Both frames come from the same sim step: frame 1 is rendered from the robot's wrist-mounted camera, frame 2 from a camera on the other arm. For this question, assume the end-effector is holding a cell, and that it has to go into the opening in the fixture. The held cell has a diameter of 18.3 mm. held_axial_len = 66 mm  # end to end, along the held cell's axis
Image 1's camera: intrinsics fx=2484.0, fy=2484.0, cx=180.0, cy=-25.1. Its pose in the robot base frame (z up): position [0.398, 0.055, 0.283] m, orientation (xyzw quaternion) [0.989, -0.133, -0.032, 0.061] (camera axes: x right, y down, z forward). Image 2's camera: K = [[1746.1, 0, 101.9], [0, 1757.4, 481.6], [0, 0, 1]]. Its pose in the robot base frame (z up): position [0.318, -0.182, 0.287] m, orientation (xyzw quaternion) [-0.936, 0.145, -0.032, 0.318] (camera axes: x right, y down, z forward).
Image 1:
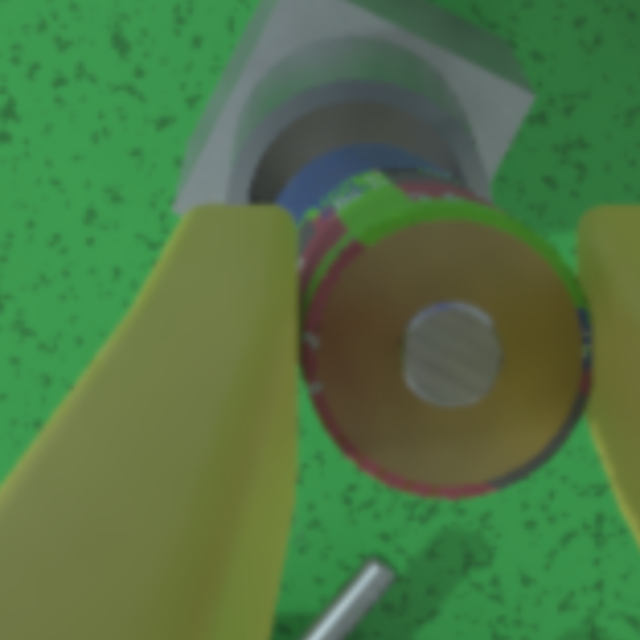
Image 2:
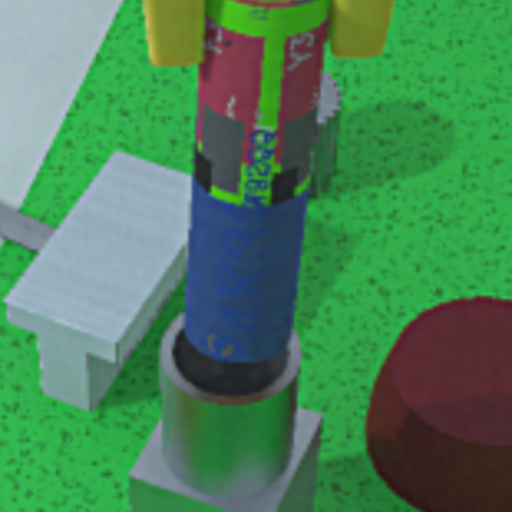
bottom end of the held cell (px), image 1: (369, 247)
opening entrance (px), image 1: (358, 210)
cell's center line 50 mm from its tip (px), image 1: (426, 321)
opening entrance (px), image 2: (230, 351)
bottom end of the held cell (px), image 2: (237, 328)
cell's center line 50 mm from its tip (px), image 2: (260, 65)
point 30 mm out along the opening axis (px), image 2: (236, 224)
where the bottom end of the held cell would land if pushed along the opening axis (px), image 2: (236, 358)
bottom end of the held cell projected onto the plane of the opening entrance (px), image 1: (367, 227)

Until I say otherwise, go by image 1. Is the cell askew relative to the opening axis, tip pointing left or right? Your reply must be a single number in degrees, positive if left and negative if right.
+3

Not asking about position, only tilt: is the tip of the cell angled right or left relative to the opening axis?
left

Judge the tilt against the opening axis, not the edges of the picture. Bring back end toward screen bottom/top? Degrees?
Toward screen bottom, 8°

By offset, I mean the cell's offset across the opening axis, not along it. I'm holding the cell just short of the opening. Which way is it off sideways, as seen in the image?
Right.

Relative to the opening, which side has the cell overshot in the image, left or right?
Right

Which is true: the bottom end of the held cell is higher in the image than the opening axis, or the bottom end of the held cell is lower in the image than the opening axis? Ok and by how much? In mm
lower, 2 mm

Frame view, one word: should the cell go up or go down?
up
